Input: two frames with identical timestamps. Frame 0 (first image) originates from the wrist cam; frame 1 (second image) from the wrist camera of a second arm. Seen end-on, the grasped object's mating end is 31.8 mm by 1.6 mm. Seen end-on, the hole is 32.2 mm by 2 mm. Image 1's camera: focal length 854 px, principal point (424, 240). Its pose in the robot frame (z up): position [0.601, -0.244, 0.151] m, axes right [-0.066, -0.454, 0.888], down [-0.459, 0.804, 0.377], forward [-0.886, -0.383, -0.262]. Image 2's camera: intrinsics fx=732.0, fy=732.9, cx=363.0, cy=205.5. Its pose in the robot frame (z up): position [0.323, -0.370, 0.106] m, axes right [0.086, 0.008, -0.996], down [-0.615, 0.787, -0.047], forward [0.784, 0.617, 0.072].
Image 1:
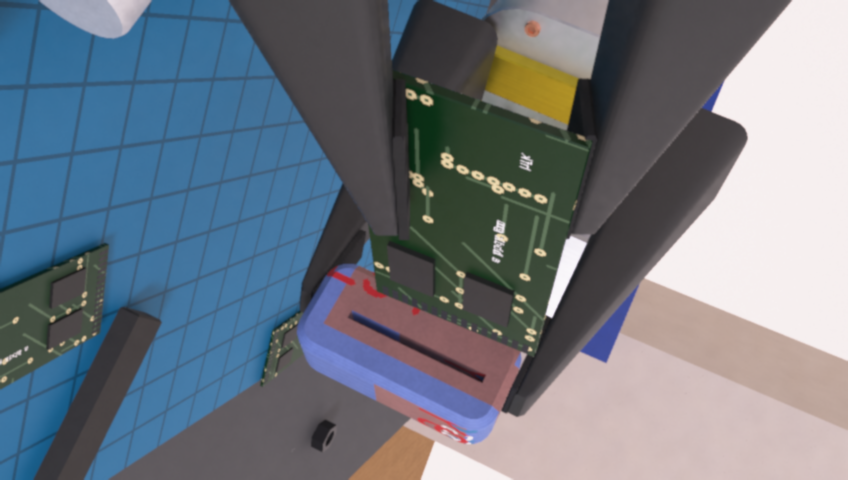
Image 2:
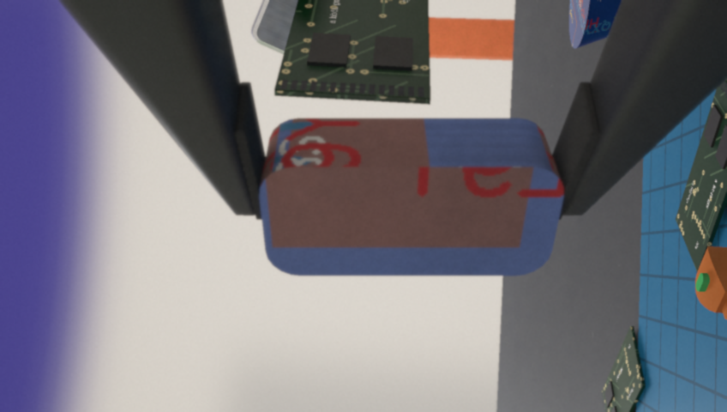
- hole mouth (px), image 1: (415, 345)
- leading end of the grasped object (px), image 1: (455, 320)
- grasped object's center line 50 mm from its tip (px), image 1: (463, 167)
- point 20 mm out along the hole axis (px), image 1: (416, 313)
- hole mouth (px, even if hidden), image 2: (394, 168)
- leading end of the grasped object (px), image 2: (352, 97)
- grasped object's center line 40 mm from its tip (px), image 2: (363, 6)
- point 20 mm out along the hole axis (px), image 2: (391, 110)
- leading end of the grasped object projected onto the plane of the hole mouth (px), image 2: (350, 165)
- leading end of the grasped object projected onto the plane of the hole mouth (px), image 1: (450, 359)
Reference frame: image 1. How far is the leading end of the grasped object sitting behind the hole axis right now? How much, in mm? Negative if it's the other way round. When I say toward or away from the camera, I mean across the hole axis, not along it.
-2.4
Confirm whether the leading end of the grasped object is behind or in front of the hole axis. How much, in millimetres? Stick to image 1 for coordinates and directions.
in front, 2.4 mm
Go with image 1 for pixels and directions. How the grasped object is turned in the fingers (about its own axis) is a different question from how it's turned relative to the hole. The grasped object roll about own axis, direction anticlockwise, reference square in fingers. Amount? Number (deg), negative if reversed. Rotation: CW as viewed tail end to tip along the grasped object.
-24.8
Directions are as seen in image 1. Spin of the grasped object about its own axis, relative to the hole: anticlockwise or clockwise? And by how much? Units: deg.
anticlockwise, 1.8 degrees
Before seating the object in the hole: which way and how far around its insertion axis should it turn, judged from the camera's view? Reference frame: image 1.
clockwise 1.8°
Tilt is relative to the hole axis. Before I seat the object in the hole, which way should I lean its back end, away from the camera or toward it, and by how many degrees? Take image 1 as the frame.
Toward the camera, by 4.6 degrees.
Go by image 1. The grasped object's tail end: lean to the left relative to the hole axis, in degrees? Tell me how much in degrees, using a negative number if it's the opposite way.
1.5
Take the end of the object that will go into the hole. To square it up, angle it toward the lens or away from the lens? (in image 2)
Toward the lens
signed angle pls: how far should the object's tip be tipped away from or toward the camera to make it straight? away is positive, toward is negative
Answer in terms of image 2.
-3.6°
